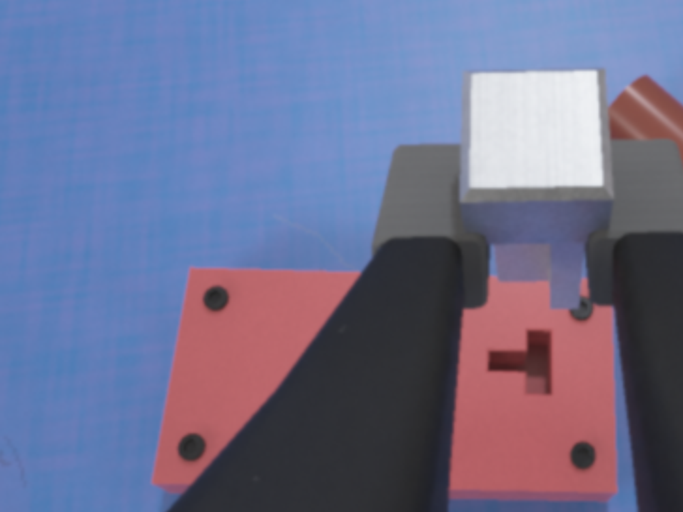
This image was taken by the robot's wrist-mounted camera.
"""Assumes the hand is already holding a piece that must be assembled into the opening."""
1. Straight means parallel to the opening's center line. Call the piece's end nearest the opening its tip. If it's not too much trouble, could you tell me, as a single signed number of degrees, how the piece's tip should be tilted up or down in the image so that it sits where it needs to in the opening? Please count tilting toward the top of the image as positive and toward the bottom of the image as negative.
+2°

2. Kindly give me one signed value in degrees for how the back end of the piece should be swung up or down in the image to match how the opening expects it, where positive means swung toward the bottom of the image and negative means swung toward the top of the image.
+2°

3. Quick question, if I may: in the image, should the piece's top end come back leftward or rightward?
It should come back 4° rightward.
